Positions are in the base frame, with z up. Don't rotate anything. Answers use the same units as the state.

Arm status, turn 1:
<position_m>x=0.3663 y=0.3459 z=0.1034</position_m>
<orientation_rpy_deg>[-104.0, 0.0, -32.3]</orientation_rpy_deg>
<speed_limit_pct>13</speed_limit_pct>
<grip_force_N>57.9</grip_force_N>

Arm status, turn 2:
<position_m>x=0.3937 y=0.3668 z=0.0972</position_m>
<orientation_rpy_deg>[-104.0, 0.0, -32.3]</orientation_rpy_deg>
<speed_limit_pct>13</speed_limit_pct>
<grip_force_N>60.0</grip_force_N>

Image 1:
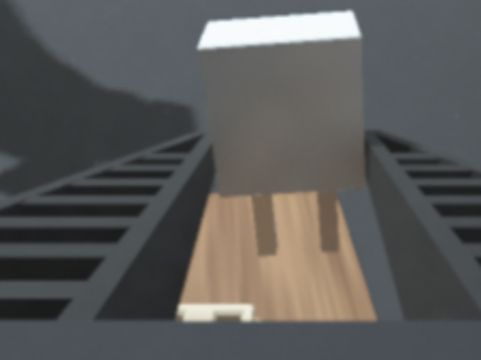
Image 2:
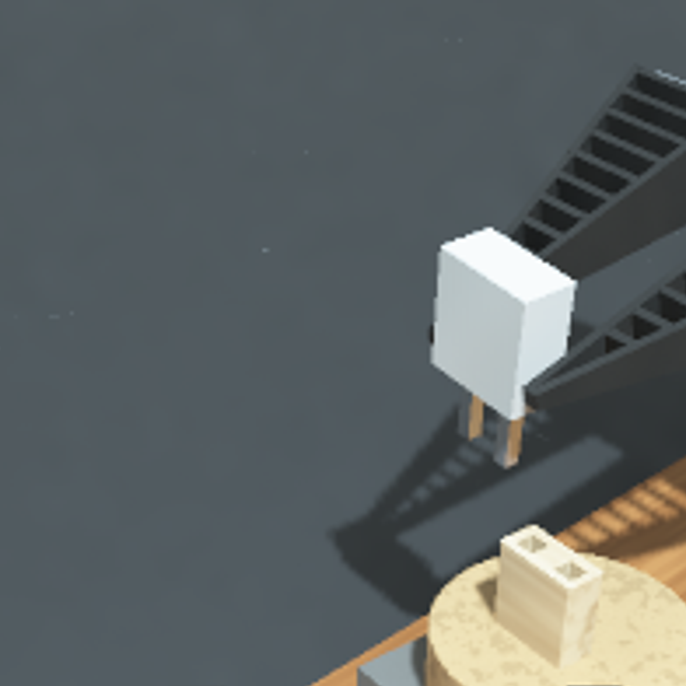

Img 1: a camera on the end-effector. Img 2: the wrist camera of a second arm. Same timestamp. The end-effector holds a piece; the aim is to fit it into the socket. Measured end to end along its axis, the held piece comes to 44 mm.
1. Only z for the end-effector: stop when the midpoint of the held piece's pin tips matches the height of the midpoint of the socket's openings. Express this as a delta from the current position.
x=0.0000 y=0.0000 z=-0.0174
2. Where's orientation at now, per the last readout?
[-104.0, 0.0, -32.3]
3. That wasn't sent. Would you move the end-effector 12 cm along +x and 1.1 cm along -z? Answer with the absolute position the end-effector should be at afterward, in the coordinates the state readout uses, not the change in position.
x=0.5137 y=0.3668 z=0.0862
